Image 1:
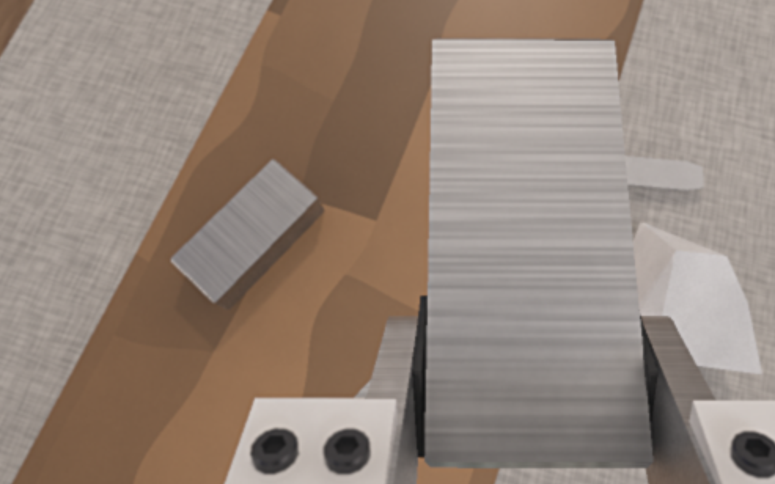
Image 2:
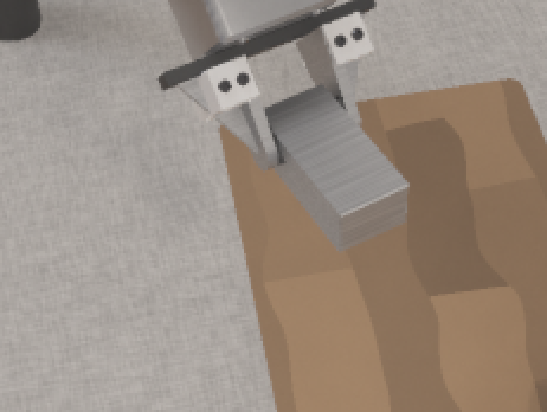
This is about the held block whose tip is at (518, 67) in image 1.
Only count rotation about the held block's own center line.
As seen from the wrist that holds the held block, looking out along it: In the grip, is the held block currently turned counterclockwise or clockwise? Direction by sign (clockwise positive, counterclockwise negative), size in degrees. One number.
+2
